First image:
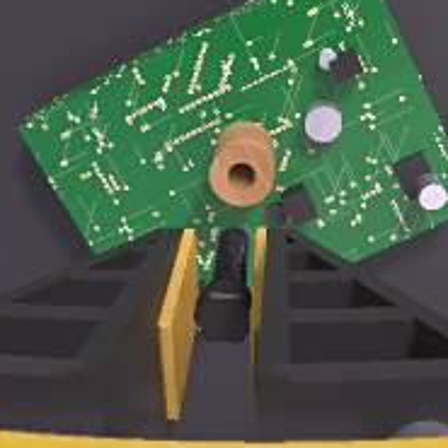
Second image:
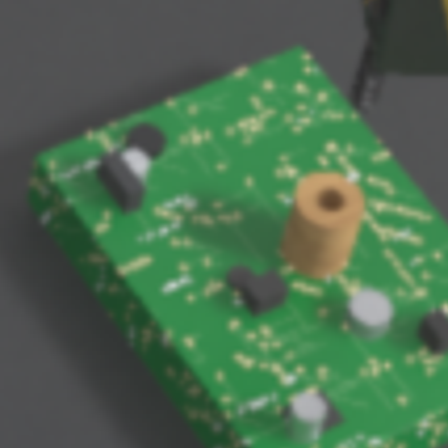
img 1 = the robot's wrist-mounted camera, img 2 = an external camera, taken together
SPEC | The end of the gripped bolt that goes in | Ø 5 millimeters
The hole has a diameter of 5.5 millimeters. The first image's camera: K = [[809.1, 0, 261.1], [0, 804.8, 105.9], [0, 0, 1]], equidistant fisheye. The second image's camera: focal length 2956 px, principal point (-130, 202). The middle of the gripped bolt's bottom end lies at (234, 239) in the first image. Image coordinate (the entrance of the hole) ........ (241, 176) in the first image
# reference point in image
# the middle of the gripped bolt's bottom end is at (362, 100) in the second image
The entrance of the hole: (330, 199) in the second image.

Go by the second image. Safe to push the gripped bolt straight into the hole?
Yes. It's lined up and straight, so push it straight in.
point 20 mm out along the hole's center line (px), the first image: (236, 219)
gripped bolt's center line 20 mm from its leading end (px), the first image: (227, 302)
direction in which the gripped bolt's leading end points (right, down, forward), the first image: [0.02, -0.28, 0.96]
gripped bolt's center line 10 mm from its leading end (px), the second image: (374, 63)
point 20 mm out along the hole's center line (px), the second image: (352, 130)
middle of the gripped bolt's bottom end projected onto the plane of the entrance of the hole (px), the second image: (331, 200)
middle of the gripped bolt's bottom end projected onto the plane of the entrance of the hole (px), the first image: (242, 175)

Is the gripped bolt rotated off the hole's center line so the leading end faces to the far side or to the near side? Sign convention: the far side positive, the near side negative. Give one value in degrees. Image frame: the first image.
0
